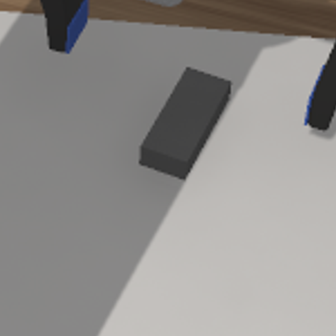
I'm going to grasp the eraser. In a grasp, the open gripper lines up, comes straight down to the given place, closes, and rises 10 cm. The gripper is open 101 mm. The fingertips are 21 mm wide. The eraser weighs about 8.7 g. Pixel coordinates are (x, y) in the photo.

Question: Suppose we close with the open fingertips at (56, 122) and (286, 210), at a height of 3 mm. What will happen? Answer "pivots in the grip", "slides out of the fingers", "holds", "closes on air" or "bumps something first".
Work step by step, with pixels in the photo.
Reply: Way in: clear.
The fingers overlap it by 8 mm from their tips.
Width at the pads: 20 mm
Once gripped, the pads press on it head-on.
Weight: about 8.7 g
Center of mass: (186, 122), 20 mm horizontally from the middle of where it's gripped
The pads can hold that.
Answer: holds
